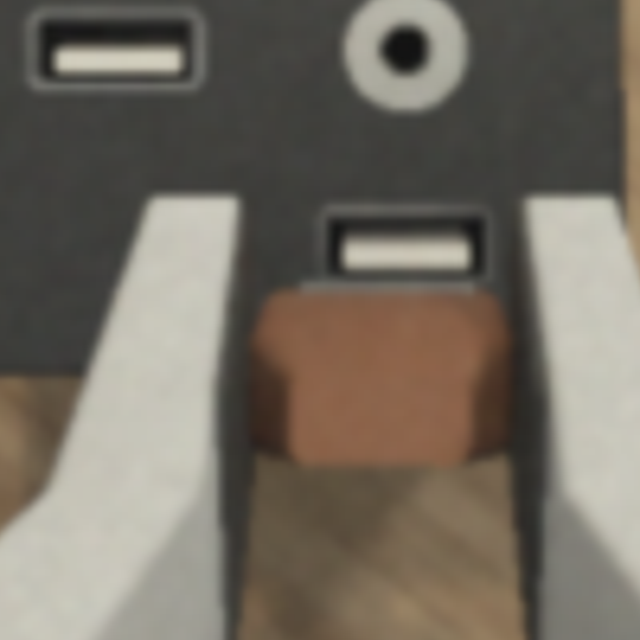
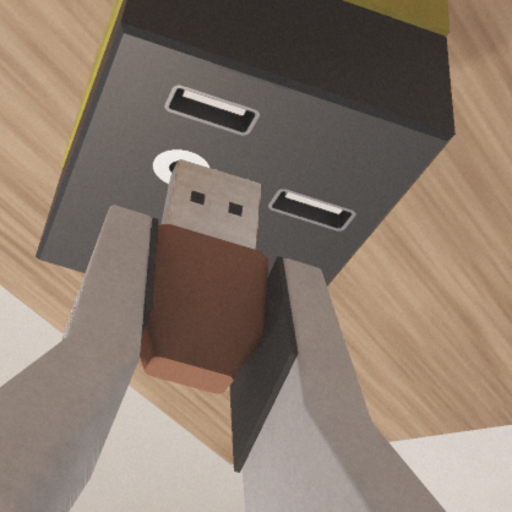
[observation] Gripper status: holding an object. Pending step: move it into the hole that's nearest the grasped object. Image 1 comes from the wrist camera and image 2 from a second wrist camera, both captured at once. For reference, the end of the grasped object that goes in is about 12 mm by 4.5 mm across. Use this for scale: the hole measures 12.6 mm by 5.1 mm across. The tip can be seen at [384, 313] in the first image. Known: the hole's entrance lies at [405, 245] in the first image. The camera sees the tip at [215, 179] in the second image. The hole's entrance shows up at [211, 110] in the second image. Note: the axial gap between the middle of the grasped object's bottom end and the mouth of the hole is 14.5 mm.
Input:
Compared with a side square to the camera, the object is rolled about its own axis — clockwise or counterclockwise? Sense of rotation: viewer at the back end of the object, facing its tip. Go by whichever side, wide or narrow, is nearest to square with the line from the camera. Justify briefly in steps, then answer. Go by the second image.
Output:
Across its tip, its midline runs from [174, 166] to [256, 192]
Square to the camera, that would run from [172, 173] to [259, 185]
So it's rolled about 14° clockwise
So: Clockwise

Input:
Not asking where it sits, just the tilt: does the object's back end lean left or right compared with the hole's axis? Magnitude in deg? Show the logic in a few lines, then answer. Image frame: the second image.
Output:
Tip at [215, 179]
20 mm back along its center line: [198, 307]
If it were straight, that would be at [196, 306]
The difference has a component of 2.0 px right
At about 8.2 px/mm, that's 2.0 / 8.2 = 0.2 mm
Its back end leans asin(0.2 / 20) = 1° that way, so its tip points left
So: 1° right

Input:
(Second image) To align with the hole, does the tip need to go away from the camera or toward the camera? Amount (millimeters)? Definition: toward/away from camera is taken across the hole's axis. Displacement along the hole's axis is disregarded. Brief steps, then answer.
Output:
Tip at [215, 179], hole at [211, 110]
Gap along the axis ≈ 14.5 mm
Pushed straight in, it lands at [227, 104]
Its miss has a component of 8.9 px toward the camera
Scale that way ≈ 4.57 px/mm
Offset = 8.9 / 4.57 = 1.9 mm
So: 1.9 mm away

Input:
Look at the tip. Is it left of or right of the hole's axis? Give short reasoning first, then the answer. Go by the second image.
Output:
Tip at [215, 179], hole at [211, 110]
Gap along the axis ≈ 14.5 mm
Pushed straight in, it lands at [227, 104]
Its miss has a component of 14.3 px right
Scale that way ≈ 6.68 px/mm
Offset = 14.3 / 6.68 = 2.1 mm
So: Right
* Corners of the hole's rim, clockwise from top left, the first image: [325, 212], [486, 212], [486, 278], [325, 278]
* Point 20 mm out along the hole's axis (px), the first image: [409, 293]
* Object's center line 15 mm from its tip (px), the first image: [382, 361]
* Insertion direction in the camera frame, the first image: [0.00, 0.04, 1.00]
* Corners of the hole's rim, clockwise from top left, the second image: [177, 86], [256, 112], [245, 133], [167, 108]
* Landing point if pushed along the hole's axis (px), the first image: [384, 276]

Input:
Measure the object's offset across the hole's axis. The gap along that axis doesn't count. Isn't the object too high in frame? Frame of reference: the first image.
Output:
No

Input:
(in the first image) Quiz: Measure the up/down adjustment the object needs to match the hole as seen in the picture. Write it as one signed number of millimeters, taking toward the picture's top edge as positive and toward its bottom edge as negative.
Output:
+2.4 mm
